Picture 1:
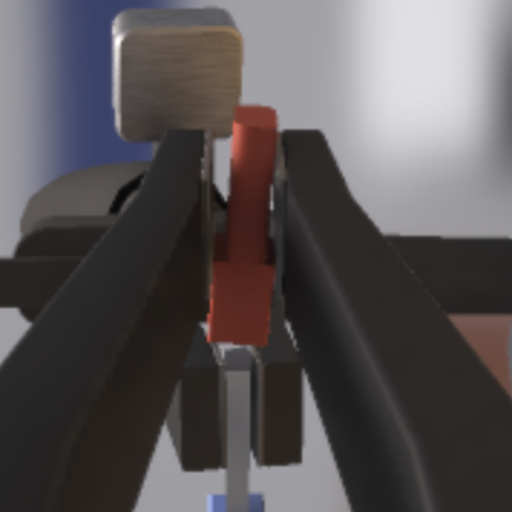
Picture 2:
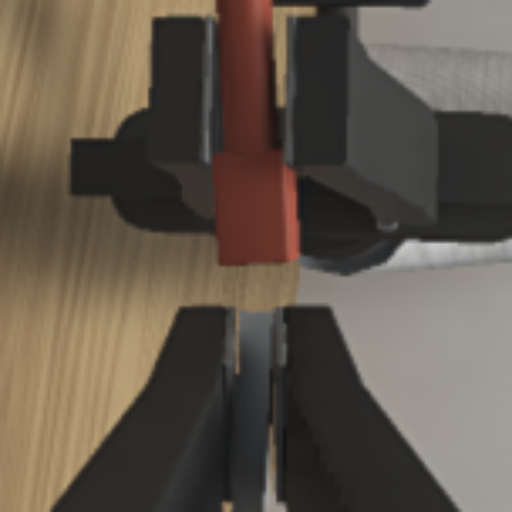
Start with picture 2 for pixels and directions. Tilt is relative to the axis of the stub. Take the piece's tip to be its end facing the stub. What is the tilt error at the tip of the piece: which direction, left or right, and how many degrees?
Right, 5°

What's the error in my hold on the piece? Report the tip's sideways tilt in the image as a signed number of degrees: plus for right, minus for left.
5°

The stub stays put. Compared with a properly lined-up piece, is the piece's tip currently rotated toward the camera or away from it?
The tip is rotated 7° away from the camera.
